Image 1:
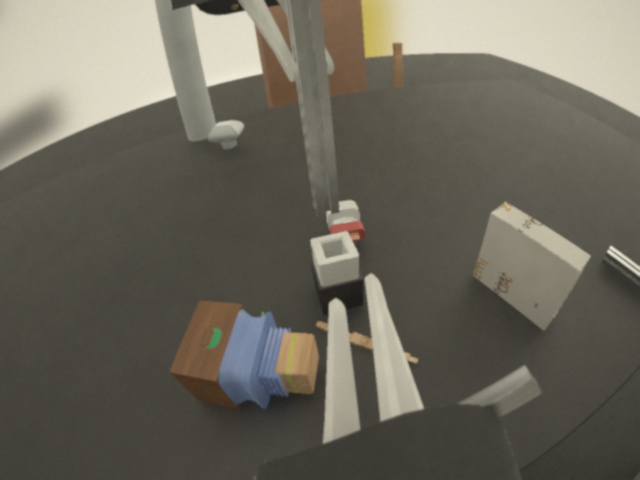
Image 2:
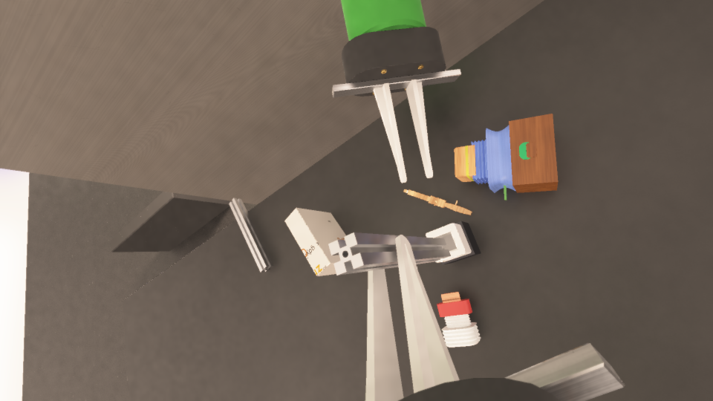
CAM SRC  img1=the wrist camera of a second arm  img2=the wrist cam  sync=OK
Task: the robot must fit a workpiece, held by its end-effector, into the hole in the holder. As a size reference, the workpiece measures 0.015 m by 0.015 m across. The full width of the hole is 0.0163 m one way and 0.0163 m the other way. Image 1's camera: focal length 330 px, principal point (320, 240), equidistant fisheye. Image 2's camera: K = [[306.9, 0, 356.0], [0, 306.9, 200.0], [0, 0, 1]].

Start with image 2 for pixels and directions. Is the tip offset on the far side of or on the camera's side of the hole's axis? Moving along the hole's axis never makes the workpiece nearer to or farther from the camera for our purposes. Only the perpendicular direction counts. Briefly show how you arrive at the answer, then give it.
Image 2: tip at (439, 250), hole at (444, 242)
Image 1: tip at (326, 208), hole at (333, 247)
Let g be the gap along the axis, d the offset away from image 2's camera, and s the offset downward in image 2
s ≈ 6.3 mm
In image 2 it looks 4.7 mm out along the axis: 0.27 g + 0.96 d - 0.04 s = 4.7
In image 1 it looks 26.5 mm out along the axis: 0.74 g - 0.09 d + 0.67 s = 26.5
Solving: g = 29.7 mm, d = -3.2 mm
Answer: camera's side
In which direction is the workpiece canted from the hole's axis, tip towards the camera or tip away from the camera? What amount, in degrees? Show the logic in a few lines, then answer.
Tip at (439, 250)
50 mm back along its center line: (417, 251)
If it were straight, that would be at (417, 251)
The difference has a component of 0.0 px towards the camera
At about 1.37 px/mm, that's 0.0 / 1.37 = 0.0 mm
Its tail end leans asin(0.0 / 50) = 0° that way
Answer: 0°
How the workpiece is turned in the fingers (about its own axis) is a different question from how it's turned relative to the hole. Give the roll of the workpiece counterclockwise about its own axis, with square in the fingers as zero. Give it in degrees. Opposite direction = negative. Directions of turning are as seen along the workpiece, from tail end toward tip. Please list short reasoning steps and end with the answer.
Across its tip, its midline runs from (435, 241) to (442, 258)
Square in the fingers, that would run from (434, 242) to (444, 258)
So it's rolled about 12° clockwise
Answer: -12
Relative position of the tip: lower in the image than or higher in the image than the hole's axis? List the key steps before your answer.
Tip at (439, 250), hole at (444, 242)
Gap along the axis ≈ 29.8 mm
Pushed straight in, it lands at (449, 249)
Its miss has a component of 6.9 px down in the image
Scale that way ≈ 1.1 px/mm
Offset = 6.9 / 1.1 = 6.3 mm
Answer: lower
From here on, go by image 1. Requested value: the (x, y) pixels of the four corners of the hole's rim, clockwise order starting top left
(320, 242), (341, 237), (347, 251), (325, 257)
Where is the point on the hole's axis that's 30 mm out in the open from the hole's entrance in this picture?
(330, 213)
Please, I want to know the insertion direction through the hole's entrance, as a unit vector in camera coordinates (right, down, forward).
[0.10, 0.75, 0.65]
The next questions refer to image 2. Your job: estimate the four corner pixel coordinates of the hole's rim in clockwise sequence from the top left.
(433, 237), (449, 231), (456, 248), (439, 254)
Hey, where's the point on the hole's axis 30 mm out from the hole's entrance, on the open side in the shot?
(434, 242)
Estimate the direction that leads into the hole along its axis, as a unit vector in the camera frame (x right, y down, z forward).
[0.53, 0.12, 0.84]
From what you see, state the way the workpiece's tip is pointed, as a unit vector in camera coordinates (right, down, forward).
[0.53, 0.12, 0.84]
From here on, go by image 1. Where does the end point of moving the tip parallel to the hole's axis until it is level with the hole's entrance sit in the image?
(329, 241)
